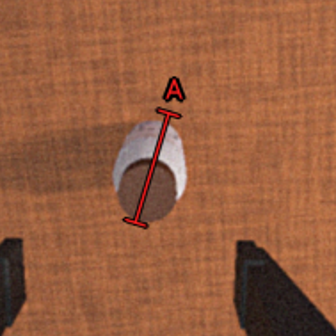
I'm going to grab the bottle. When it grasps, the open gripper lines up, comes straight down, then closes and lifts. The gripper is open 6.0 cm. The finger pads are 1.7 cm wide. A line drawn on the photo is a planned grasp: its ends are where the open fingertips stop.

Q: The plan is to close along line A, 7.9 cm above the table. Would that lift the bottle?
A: Yes.
